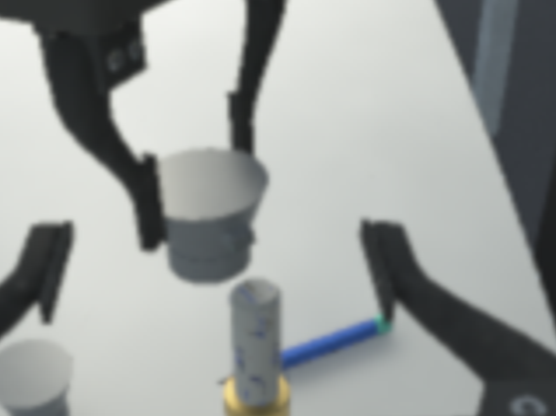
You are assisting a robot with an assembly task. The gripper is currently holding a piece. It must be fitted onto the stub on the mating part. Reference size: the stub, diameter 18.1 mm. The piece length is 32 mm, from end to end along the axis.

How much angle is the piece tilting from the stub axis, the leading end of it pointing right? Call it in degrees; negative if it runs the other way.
2

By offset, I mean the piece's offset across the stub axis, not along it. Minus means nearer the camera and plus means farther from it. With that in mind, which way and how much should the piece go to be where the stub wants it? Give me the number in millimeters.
-9.4 mm

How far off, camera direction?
9.4 mm too far from the camera.

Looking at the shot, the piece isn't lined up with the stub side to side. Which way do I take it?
Right

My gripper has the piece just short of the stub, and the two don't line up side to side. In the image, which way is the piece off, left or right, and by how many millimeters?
Left, 15.4 mm

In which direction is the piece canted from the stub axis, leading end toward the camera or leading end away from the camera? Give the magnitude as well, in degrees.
toward, 2 degrees

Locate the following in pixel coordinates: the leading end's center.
(209, 259)

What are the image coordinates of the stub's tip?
(255, 290)

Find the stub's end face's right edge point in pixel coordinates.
(276, 289)

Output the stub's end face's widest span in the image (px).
41 px

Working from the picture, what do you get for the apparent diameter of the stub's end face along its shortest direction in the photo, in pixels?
27 px

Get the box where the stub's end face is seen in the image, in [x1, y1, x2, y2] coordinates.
[235, 277, 276, 304]

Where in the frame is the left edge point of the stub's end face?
(235, 291)

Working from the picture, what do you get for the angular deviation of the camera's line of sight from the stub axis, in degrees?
49 degrees

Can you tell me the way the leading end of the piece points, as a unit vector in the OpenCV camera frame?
[0.05, 0.81, 0.59]

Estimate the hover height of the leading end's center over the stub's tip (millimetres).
7.0 mm

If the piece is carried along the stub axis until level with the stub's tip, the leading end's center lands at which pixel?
(210, 274)

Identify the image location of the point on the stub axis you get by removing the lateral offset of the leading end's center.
(255, 275)

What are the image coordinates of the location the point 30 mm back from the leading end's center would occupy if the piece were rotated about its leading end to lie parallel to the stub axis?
(205, 187)
